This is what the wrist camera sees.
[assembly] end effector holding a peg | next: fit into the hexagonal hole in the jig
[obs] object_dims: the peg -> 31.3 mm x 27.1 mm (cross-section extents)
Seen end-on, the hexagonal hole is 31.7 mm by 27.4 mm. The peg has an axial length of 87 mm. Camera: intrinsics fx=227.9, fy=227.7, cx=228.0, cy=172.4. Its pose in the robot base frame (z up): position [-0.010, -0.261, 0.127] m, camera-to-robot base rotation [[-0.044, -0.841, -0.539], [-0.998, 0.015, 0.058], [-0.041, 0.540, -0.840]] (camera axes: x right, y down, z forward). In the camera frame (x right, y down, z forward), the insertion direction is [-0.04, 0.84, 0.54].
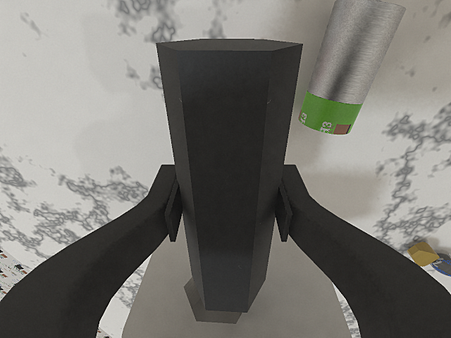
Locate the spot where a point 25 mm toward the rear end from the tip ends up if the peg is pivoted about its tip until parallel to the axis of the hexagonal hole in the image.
(231, 237)
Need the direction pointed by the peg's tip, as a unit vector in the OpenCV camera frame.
[0.00, 0.83, 0.56]
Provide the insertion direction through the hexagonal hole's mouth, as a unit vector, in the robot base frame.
[-1.00, 0.09, 0.00]
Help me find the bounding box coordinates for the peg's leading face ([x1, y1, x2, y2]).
[193, 250, 263, 312]
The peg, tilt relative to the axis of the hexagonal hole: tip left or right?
right
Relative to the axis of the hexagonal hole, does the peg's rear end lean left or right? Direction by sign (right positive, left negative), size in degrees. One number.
-2.4
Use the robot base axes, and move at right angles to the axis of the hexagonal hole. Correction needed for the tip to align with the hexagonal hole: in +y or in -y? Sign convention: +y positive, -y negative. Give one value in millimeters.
3.9
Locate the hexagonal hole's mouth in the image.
(218, 289)
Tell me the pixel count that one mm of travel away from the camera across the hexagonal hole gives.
2.2
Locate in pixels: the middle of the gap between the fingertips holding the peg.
(228, 174)
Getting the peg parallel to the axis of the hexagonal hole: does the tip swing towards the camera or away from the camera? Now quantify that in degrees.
1.2 degrees towards
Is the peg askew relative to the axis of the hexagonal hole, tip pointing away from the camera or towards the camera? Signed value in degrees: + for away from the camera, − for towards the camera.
1.2
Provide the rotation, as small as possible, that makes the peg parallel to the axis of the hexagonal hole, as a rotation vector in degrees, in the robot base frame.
[0, 1, -2]
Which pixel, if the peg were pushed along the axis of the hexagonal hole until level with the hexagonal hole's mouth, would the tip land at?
(227, 289)
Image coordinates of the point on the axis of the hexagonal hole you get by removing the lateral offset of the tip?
(219, 276)
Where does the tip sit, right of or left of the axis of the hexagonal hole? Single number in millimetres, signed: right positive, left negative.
3.9
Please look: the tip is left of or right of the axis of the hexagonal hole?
right
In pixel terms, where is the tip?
(228, 277)
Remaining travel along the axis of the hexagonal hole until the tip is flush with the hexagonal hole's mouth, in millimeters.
9.3 mm
